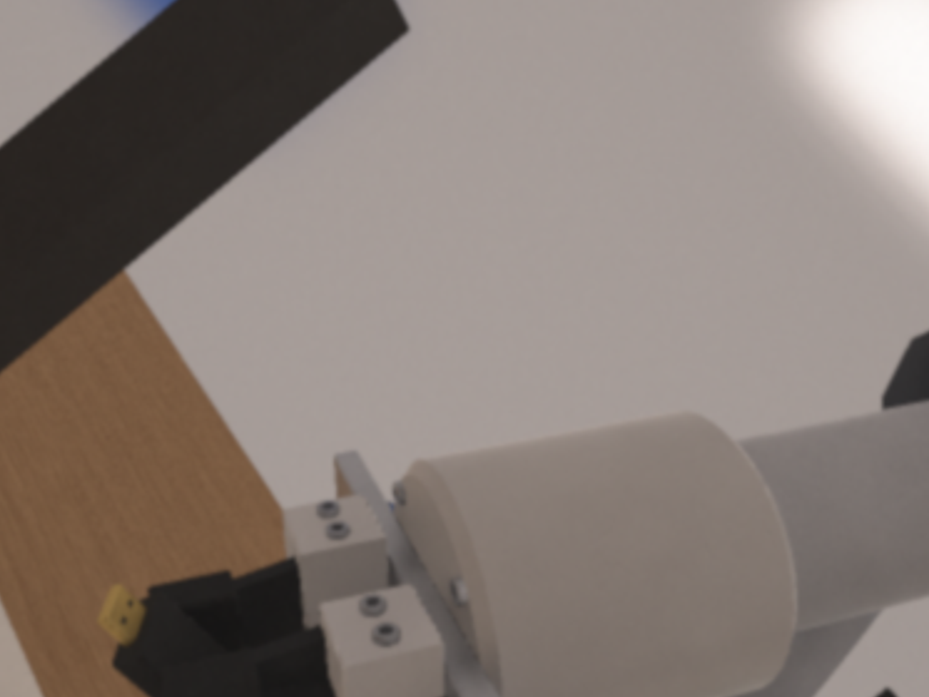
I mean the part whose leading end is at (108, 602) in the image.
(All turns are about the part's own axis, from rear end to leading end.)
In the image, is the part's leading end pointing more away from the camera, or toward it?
toward

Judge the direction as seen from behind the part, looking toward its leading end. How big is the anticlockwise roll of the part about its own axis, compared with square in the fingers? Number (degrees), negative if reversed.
26
